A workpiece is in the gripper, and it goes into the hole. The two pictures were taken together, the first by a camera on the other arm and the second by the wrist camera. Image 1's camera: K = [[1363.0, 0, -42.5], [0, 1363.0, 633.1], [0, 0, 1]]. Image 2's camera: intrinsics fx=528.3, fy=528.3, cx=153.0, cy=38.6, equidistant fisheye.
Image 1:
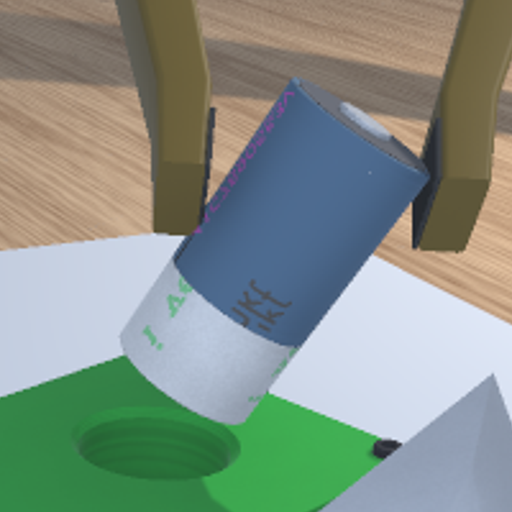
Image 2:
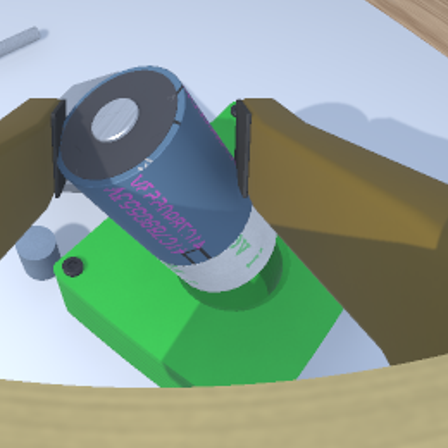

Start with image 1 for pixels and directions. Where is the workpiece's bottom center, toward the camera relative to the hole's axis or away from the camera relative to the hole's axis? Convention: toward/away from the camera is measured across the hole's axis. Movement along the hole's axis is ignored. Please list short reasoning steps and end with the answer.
Image 1: bottom at (182, 376), hole at (154, 441)
Image 2: bottom at (223, 241), hole at (232, 258)
Let g be the gap along the axis, d the offset away from image 1's camera, and s the offset to the right in image 1
s ≈ 4.5 mm
In image 1 it looks 14.3 mm out along the axis: 0.9 g + 0.43 d = 14.3
In image 2 it looks 4.6 mm out along the axis: 0.49 g - 0.84 d - 0.24 s = 4.6
Solving: g = 15.0 mm, d = 2.0 mm
Final answer: away
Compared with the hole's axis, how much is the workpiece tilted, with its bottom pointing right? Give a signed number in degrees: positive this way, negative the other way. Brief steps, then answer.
Bottom at (182, 376)
50 mm back along its center line: (327, 174)
If it were straight, that would be at (209, 138)
The difference has a component of 122.2 px right
At about 5.17 px/mm, that's 122.2 / 5.17 = 23.6 mm
Its tail end leans asin(23.6 / 50) = 28° that way, so its bottom points left
Final answer: -28
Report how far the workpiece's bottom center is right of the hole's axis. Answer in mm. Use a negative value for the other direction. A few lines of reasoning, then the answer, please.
Bottom at (182, 376), hole at (154, 441)
Gap along the axis ≈ 14.9 mm
Pushed straight in, it lands at (175, 439)
Its miss has a component of 20.6 px right
Scale that way ≈ 4.54 px/mm
Offset = 20.6 / 4.54 = 4.5 mm
Final answer: 4.5
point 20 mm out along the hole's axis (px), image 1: (163, 356)
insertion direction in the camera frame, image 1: [-0.01, 0.83, 0.55]
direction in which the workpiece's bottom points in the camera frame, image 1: [-0.48, 0.70, 0.53]
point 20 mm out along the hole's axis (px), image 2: (240, 226)
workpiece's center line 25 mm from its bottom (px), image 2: (187, 201)
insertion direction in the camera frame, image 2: [0.00, 0.79, 0.61]
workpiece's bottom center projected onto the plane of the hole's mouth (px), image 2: (218, 264)
